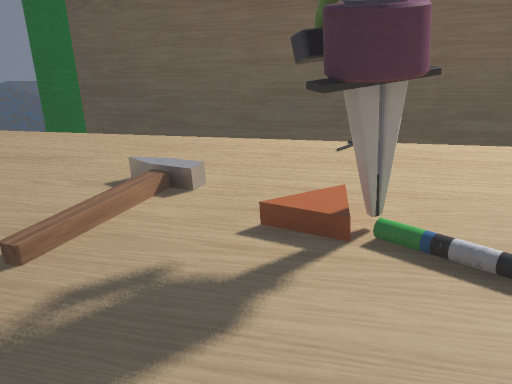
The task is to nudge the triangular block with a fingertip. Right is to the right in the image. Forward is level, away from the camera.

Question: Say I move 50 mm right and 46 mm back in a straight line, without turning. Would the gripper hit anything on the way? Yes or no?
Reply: No
